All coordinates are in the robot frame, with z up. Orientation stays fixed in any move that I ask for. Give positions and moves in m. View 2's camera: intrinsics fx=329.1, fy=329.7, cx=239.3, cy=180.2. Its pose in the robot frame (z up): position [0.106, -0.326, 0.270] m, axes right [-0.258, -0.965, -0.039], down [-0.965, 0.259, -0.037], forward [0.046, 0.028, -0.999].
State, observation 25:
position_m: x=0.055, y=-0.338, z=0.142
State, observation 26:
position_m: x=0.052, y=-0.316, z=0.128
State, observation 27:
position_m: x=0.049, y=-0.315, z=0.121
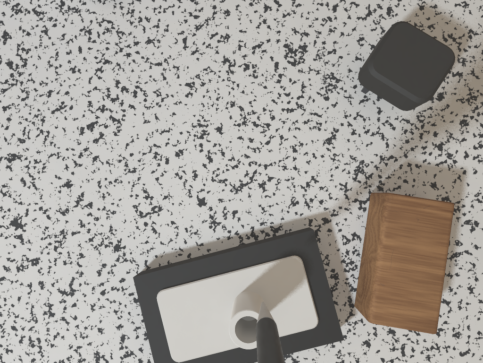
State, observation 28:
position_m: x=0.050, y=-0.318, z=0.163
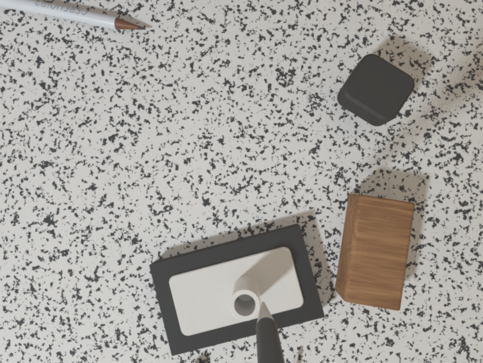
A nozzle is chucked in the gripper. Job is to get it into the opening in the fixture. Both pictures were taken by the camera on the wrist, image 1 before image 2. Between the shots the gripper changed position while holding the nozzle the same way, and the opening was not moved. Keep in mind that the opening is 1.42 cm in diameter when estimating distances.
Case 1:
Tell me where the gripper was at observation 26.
x=0.052, y=-0.316, z=0.128
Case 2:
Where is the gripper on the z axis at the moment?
0.163
